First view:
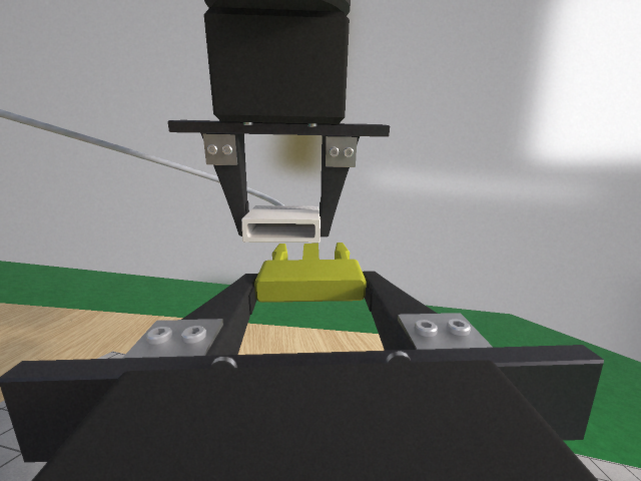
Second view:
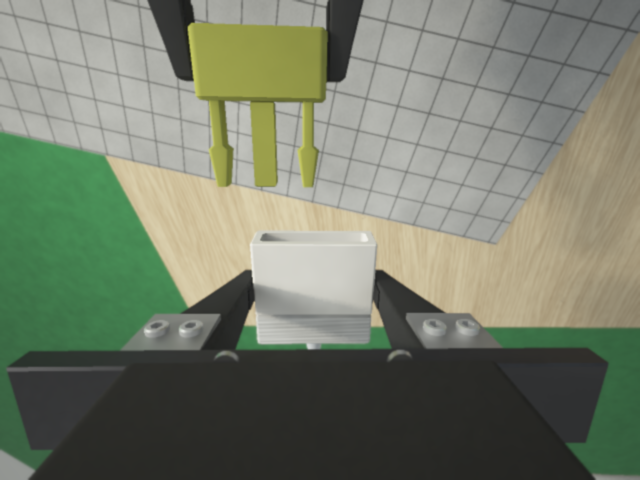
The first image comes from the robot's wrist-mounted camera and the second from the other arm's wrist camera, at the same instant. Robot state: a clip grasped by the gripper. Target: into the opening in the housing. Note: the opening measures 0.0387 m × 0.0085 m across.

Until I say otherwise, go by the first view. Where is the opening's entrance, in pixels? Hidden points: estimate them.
(281, 230)
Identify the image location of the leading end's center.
(311, 249)
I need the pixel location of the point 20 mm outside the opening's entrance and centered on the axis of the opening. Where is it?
(277, 240)
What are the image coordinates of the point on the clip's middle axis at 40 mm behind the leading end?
(310, 281)
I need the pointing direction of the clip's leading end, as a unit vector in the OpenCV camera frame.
[-0.03, -0.27, 0.96]
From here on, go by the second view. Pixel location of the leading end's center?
(266, 185)
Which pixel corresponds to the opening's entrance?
(314, 237)
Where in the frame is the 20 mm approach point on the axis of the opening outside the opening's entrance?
(314, 182)
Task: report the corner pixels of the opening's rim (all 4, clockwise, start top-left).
(262, 232), (365, 233), (368, 241), (259, 241)
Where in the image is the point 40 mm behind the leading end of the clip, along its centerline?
(261, 58)
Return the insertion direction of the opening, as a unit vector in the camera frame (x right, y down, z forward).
[-0.01, 0.93, 0.36]
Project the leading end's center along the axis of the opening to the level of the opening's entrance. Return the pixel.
(269, 232)
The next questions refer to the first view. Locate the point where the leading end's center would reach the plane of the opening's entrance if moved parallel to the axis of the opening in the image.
(311, 239)
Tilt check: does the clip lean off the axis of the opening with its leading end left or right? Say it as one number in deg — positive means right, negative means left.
0
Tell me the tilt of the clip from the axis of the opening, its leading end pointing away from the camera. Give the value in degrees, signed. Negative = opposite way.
-1
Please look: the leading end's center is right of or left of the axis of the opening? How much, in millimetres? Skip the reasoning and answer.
right, 17.6 mm
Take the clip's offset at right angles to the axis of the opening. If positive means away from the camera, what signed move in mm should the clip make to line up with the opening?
-2.2 mm
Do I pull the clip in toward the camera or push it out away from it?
Pull it in toward the camera, 2.2 mm.
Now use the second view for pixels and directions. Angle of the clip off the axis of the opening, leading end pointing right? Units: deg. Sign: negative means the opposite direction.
0
